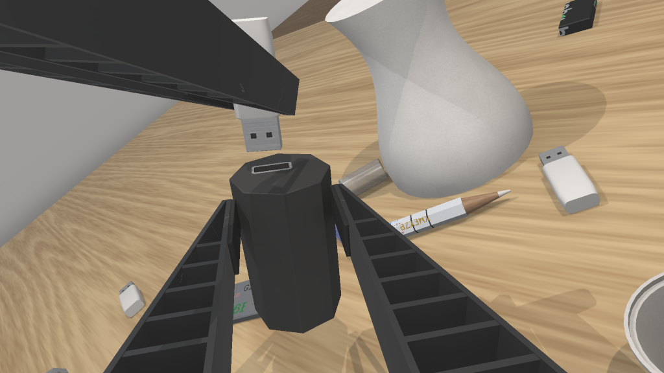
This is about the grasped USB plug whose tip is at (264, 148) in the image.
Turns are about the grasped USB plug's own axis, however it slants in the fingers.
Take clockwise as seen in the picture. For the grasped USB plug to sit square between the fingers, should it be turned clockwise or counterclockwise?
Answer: clockwise

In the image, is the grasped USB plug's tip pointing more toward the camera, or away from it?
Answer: away

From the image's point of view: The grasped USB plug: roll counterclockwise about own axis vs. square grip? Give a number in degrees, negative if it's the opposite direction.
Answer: 27

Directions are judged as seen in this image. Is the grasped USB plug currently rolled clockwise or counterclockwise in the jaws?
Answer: counterclockwise
